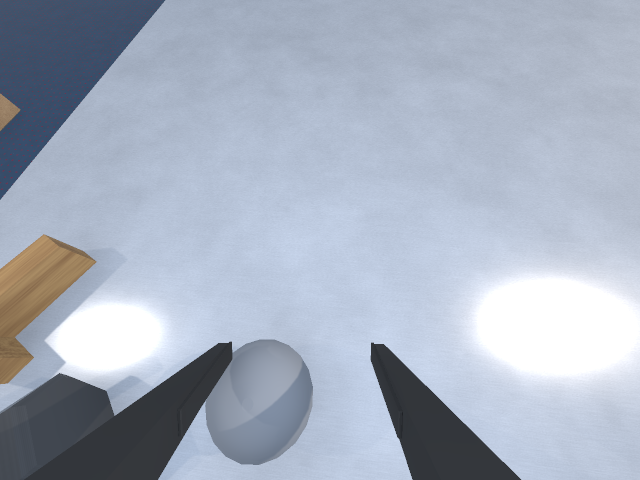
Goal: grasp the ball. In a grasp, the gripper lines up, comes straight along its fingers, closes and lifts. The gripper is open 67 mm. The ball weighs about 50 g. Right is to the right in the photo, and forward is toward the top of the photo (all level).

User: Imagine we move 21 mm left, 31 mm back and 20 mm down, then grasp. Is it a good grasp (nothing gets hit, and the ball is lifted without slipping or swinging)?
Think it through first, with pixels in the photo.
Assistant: Open fingertips: (194, 418) and (326, 419)
Their height above the table: 29 mm
Way in: clear.
The fingers overlap it by 20 mm from their tips.
Width at the pads: 50 mm
Once gripped, the pads press on it about 20° from head-on.
Weight: about 50 g
Center of mass: (262, 394)
The pads can hold that.
Answer: Yes
